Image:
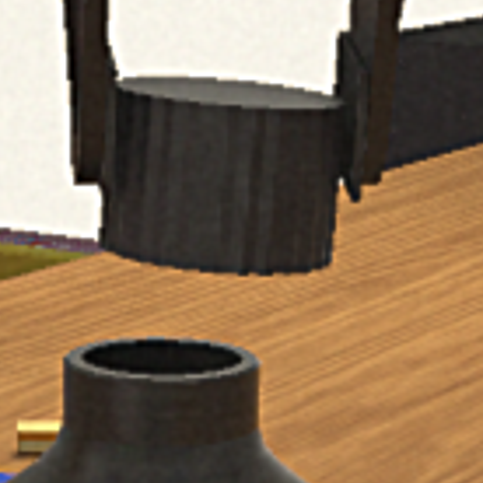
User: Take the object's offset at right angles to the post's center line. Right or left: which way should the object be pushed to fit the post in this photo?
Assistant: It should be pushed to the left.

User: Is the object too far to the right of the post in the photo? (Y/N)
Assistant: Y

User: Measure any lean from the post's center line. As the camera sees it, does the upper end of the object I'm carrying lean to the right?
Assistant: Yes
